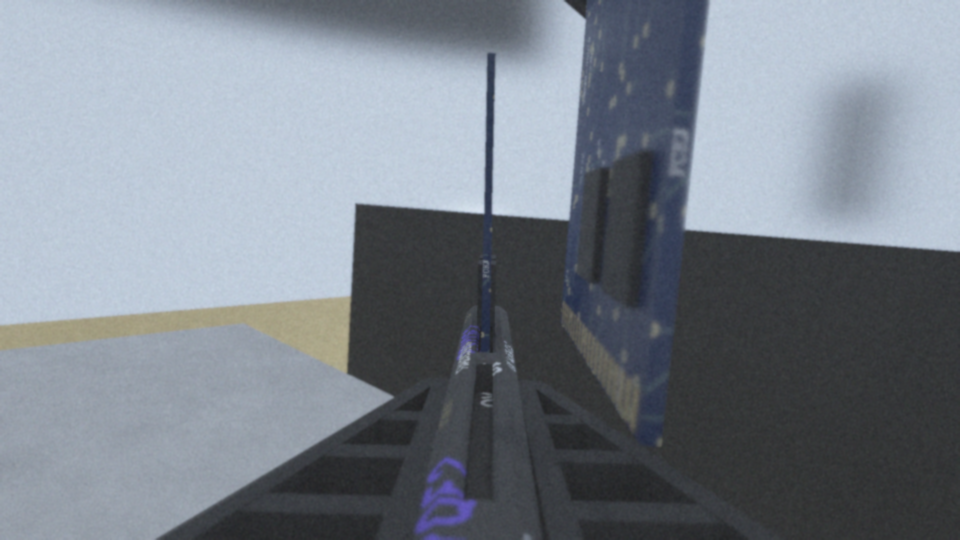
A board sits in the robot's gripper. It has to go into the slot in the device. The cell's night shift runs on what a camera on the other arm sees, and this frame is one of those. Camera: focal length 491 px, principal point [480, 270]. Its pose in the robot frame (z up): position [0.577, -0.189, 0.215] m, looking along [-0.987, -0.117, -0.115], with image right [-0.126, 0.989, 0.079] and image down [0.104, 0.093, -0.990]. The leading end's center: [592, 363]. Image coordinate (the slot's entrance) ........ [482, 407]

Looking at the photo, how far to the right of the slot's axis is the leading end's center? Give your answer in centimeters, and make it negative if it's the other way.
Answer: 1.4
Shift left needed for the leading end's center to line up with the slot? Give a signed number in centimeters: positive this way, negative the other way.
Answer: 1.4
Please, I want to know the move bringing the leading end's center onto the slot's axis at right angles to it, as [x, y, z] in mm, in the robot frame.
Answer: [-7.1, -13.8, -0.8]
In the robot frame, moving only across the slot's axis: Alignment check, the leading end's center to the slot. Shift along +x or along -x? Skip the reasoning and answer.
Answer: -x
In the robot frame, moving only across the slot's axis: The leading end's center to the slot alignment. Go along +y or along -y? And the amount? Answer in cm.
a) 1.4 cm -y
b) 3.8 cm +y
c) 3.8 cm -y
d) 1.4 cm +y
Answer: a
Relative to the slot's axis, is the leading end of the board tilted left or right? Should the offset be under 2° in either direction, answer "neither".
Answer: Left
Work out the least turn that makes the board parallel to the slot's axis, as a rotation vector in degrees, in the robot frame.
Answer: [2, 0, 0]
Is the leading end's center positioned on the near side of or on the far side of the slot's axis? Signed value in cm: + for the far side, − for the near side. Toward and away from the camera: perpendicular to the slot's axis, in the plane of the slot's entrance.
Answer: -0.7
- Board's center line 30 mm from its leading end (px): [616, 102]
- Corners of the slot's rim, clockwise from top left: [476, 360], [492, 361], [494, 496], [462, 495]
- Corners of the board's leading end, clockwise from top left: [560, 324], [570, 324], [659, 447], [638, 445]
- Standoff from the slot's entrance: 0.9 cm
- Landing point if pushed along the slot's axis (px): [589, 437]
